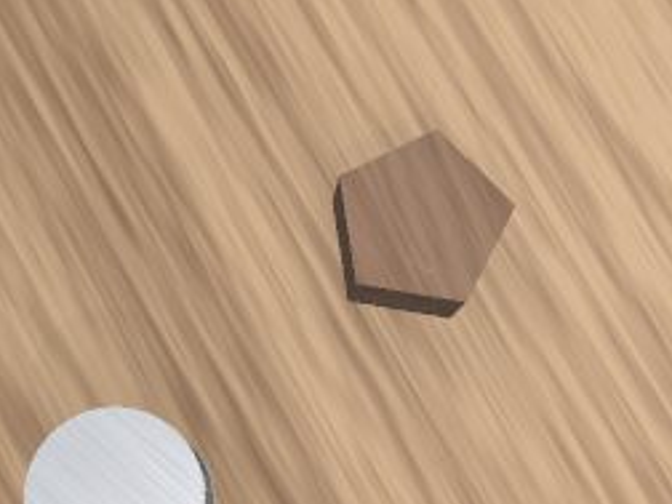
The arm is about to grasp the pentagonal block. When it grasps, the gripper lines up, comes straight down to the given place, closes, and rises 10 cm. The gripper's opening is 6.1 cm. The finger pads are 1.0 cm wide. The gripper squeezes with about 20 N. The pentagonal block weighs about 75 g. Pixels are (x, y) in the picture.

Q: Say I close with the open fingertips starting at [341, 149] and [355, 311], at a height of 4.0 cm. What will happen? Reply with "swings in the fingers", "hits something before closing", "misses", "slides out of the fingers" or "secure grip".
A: secure grip
